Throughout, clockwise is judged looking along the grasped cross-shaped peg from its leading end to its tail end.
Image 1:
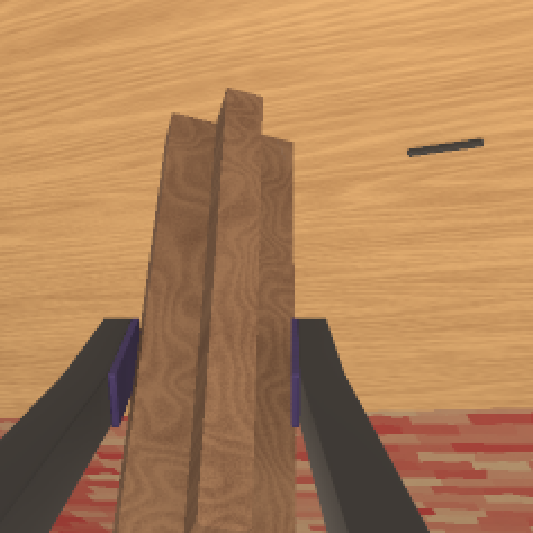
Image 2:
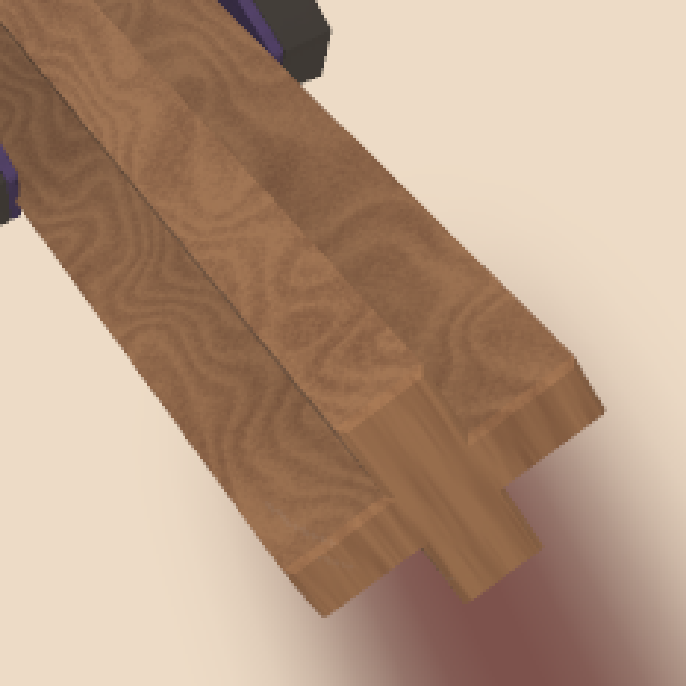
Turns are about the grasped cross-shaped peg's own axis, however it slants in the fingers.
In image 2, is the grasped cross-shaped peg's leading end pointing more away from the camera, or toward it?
toward
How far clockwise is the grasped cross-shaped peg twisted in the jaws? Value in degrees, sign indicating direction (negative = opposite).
-17
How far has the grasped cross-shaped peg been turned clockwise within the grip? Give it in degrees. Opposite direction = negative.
-17
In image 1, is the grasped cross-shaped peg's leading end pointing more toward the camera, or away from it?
away
